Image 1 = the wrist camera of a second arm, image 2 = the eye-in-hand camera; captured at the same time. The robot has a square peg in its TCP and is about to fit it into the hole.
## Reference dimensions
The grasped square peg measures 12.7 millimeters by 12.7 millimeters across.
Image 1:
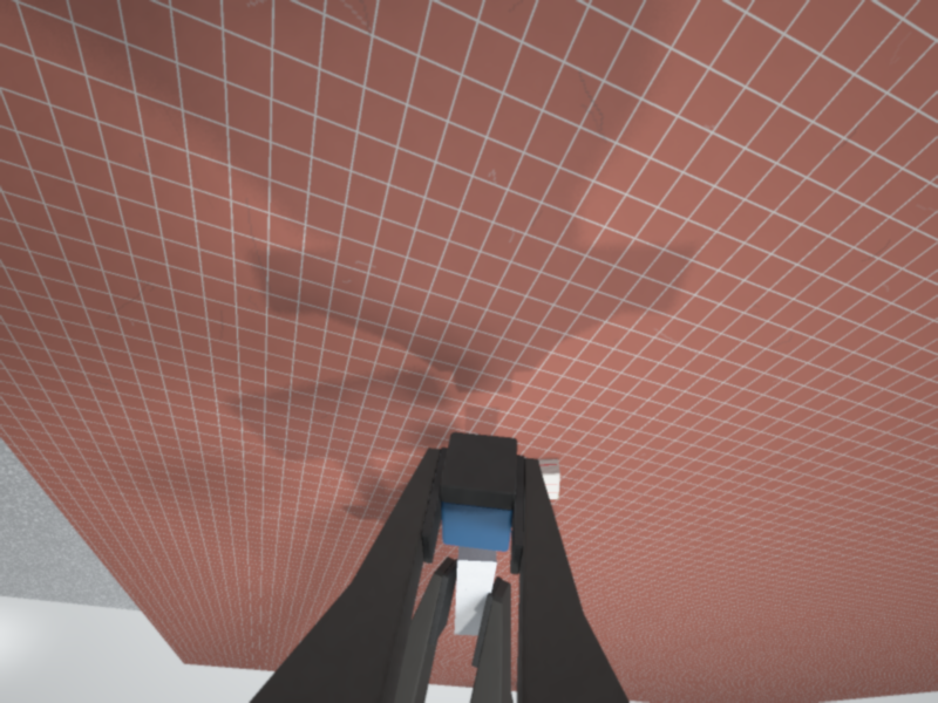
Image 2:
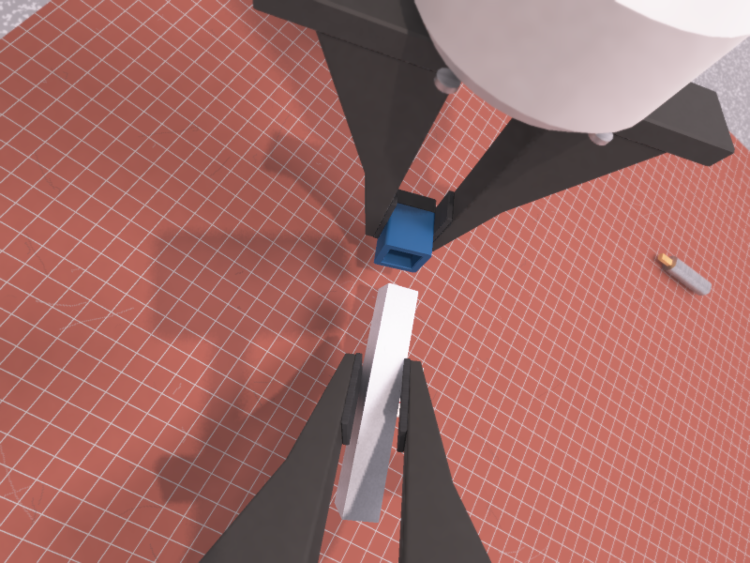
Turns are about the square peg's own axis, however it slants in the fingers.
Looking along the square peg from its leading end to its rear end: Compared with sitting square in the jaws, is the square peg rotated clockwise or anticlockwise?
anticlockwise
